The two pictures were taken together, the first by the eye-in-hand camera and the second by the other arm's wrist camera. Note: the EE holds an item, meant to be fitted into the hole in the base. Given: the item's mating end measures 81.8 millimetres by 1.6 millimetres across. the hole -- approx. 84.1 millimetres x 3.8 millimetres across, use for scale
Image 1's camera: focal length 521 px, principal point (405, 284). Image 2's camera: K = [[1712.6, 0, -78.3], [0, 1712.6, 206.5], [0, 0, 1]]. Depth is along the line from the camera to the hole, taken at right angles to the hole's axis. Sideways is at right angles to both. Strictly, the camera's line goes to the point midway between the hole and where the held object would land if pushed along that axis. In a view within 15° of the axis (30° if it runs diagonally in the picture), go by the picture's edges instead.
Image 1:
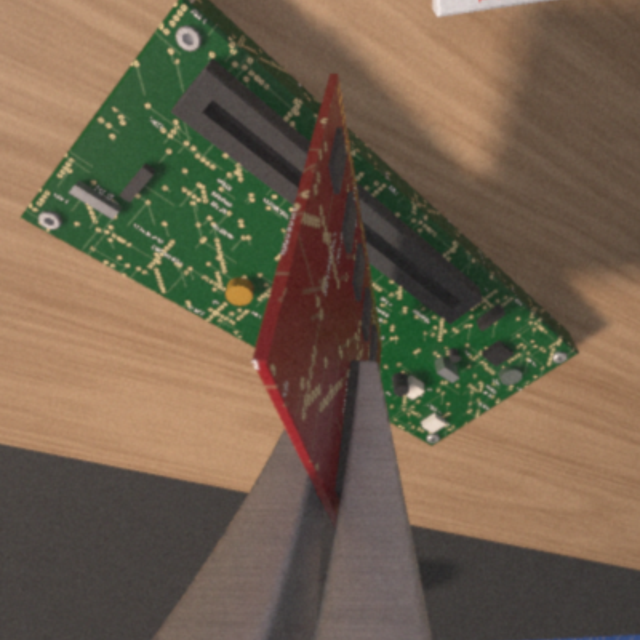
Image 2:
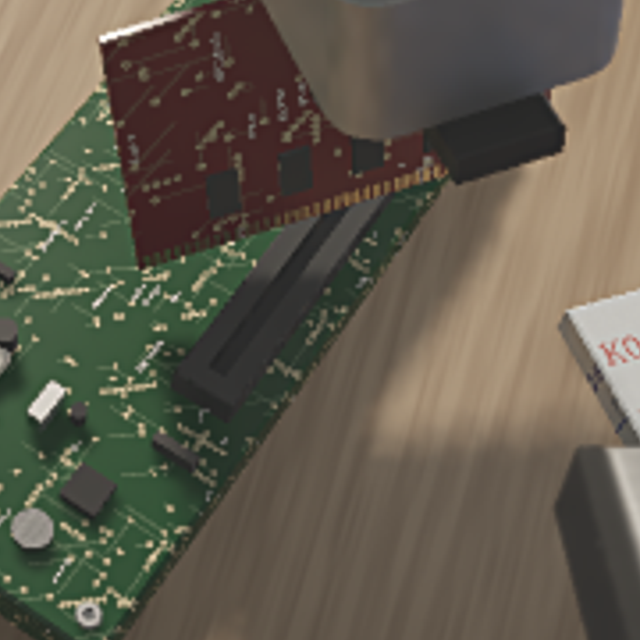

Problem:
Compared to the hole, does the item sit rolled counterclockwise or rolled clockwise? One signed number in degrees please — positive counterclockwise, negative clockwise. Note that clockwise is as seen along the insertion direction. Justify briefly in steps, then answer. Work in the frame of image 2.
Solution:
Across its leading end, its midline runs from (147, 265) to (534, 145)
Matched to the hole, that would run from (234, 350) to (437, 73)
So it's rolled about 39° clockwise
Answer: -39
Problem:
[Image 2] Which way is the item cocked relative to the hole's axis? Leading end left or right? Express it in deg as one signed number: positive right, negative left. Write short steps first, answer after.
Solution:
Leading end at (340, 205)
20 mm back along its center line: (339, 136)
If it were straight, that would be at (360, 145)
The difference has a component of 22.7 px left
At about 5.58 px/mm, that's 22.7 / 5.58 = 4.1 mm
Its back end leans asin(4.1 / 20) = 12° that way, so its leading end points right
Answer: 12
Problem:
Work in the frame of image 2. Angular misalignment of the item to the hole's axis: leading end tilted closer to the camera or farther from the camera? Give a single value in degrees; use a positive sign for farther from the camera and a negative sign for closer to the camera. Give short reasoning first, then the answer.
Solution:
Leading end at (340, 205)
20 mm back along its center line: (339, 136)
If it were straight, that would be at (360, 145)
The difference has a component of 3.4 px farther from the camera
At about 4.35 px/mm, that's 3.4 / 4.35 = 0.8 mm
Its back end leans asin(0.8 / 20) = 2° that way, so its leading end points closer to the camera
Answer: -2
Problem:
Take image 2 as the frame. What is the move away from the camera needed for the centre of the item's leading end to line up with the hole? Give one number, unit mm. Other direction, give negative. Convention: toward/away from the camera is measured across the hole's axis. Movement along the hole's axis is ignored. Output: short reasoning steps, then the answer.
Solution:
Image 2: leading end at (340, 205), hole at (329, 219)
Image 1: leading end at (362, 239), hole at (352, 222)
Let g be the gap along the axis, d the offset away from image 2's camera, and s the offset to the right in image 2
s ≈ 1.3 mm
In image 2 it looks 3.4 mm out along the axis: 0.57 g + 0.82 d = 3.4
In image 1 it looks 4.0 mm out along the axis: 0.53 g - 0.44 d - 0.73 s = 4.0
Solving: g = 8.1 mm, d = -1.5 mm
Answer: 1.5
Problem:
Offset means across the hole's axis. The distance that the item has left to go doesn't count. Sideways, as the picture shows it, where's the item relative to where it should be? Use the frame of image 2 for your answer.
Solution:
Too far right
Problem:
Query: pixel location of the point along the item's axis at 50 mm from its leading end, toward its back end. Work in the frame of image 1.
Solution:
(338, 432)
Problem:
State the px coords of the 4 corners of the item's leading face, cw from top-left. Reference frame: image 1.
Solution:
(331, 83), (340, 82), (381, 336), (376, 336)
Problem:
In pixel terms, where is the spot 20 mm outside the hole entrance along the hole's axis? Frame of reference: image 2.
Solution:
(347, 162)
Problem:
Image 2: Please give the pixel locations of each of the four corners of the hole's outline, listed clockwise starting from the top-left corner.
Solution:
(422, 79), (439, 87), (224, 377), (207, 366)
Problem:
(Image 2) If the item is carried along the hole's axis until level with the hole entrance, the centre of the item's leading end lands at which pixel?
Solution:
(333, 227)
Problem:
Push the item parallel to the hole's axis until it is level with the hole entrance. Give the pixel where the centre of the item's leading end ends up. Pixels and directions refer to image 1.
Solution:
(360, 221)
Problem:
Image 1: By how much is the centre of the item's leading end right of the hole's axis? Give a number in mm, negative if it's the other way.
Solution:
2.0
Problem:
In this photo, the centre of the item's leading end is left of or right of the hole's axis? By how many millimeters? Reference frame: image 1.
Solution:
right, 2.0 mm
